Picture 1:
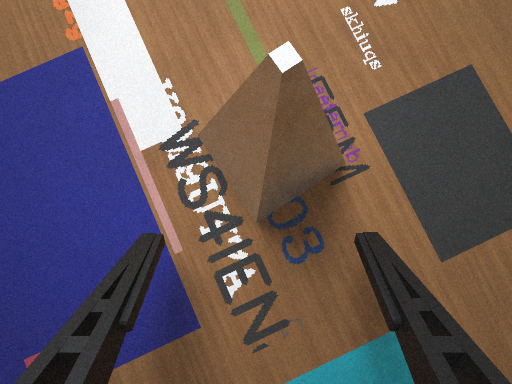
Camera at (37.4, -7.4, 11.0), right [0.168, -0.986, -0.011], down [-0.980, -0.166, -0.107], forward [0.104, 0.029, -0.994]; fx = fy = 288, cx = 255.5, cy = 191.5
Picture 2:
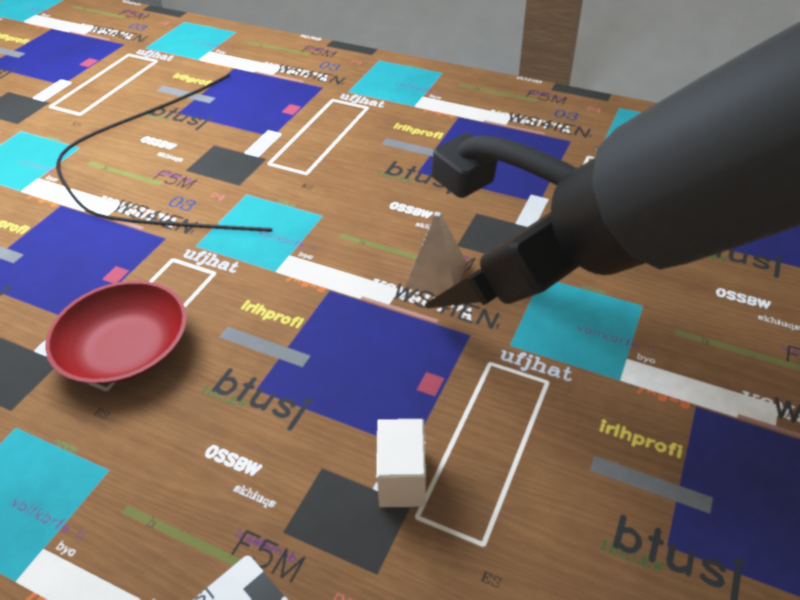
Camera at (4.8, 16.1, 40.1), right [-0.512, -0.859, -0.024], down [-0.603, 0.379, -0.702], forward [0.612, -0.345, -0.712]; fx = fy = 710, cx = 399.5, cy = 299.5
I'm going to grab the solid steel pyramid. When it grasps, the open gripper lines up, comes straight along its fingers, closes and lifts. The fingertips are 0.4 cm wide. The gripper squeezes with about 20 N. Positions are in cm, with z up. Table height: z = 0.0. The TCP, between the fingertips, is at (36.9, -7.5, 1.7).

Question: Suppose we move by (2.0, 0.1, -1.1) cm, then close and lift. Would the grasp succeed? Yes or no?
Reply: No
